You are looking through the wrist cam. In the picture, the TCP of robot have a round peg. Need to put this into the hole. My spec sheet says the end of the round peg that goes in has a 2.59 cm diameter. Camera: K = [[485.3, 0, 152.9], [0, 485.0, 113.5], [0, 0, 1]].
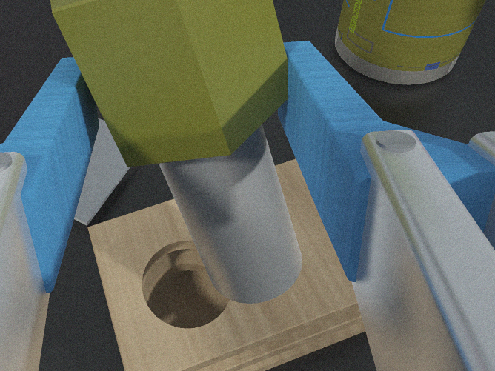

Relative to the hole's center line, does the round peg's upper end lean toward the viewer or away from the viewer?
away

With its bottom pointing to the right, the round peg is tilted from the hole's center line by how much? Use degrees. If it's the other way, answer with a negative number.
+17

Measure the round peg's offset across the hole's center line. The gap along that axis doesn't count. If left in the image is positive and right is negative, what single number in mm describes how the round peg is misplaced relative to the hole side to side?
-19.6 mm

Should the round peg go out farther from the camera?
Yes

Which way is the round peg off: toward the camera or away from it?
Toward the camera, 1.7 mm.

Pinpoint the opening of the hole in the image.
(186, 281)

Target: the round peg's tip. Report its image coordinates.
(254, 263)

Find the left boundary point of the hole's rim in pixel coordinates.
(142, 279)

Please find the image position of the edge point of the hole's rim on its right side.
(232, 284)

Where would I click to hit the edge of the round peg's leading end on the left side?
(209, 269)

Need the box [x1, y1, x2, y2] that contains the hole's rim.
[142, 240, 232, 328]

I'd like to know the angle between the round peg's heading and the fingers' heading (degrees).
88

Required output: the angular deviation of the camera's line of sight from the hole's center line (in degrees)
24

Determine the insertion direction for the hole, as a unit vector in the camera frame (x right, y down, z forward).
[0.09, 0.68, 0.73]

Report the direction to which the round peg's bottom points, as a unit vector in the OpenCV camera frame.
[0.35, 0.81, 0.46]

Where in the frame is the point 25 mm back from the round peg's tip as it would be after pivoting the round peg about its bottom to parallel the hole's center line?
(260, 215)

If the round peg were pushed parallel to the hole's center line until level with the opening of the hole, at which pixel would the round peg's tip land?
(250, 291)
